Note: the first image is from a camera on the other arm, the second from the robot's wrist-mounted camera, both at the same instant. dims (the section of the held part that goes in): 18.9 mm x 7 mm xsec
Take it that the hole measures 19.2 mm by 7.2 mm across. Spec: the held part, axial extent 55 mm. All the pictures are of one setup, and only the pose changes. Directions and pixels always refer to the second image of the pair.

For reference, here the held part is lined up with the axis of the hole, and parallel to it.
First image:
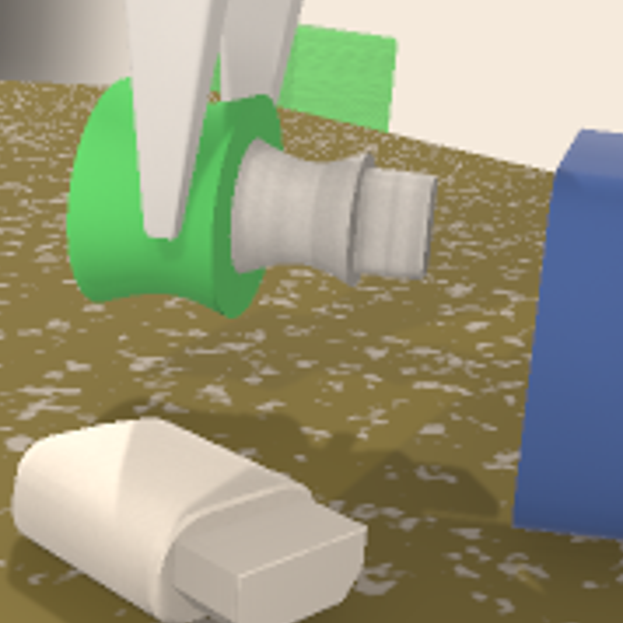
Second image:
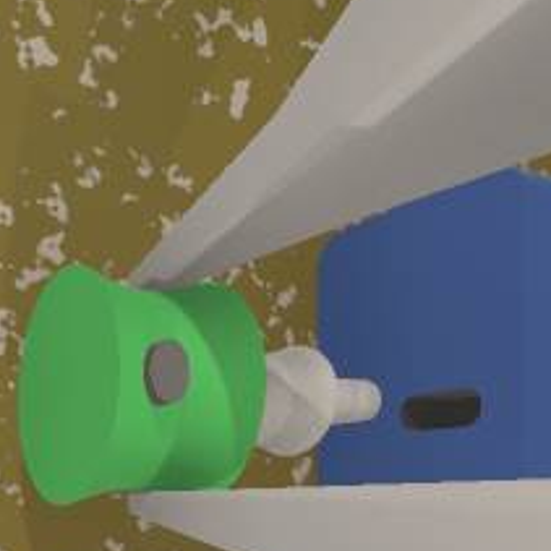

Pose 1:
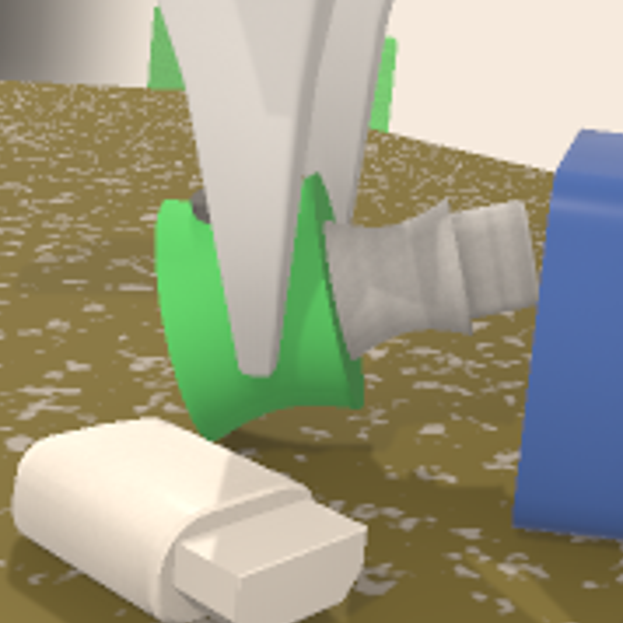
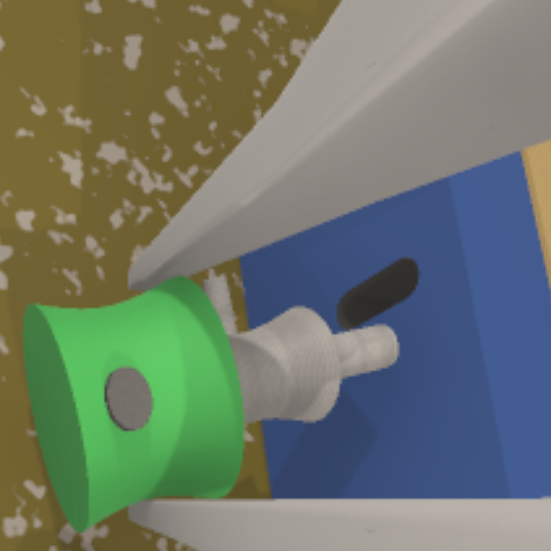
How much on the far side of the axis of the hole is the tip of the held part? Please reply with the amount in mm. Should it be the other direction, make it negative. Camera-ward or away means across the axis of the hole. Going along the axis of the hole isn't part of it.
-5.1
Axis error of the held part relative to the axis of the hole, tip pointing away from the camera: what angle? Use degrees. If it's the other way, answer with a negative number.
-10
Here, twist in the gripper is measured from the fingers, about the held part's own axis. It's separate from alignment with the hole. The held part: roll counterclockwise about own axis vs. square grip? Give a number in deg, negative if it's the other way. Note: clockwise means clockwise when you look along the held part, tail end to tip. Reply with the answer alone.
-2
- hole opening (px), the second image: (375, 295)
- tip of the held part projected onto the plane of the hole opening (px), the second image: (384, 353)

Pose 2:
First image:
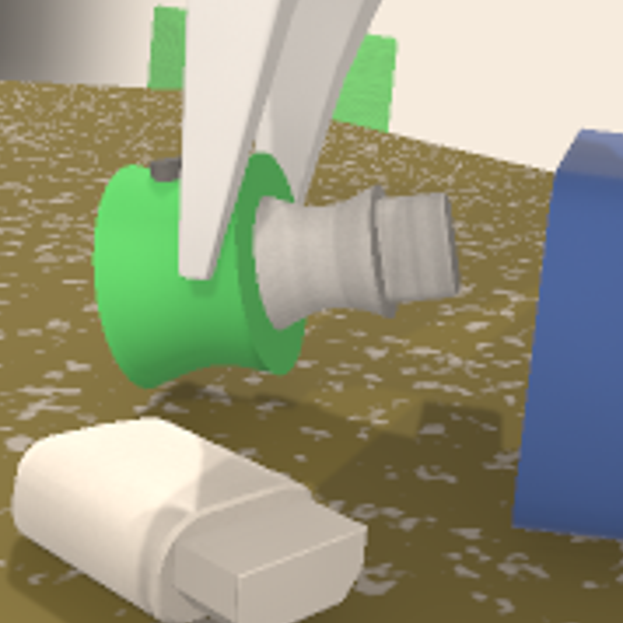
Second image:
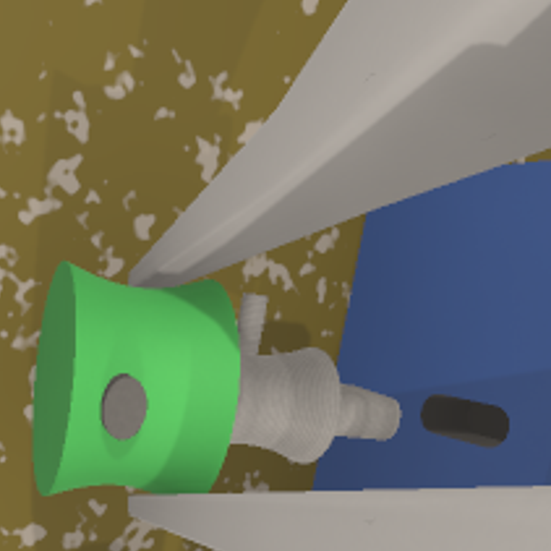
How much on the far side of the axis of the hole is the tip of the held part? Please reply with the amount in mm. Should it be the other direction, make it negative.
2.3
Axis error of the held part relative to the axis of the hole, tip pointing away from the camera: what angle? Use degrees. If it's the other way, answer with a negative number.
-13
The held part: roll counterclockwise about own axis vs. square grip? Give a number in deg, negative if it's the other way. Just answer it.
-17
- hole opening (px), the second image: (462, 419)
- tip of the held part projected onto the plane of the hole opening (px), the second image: (451, 416)
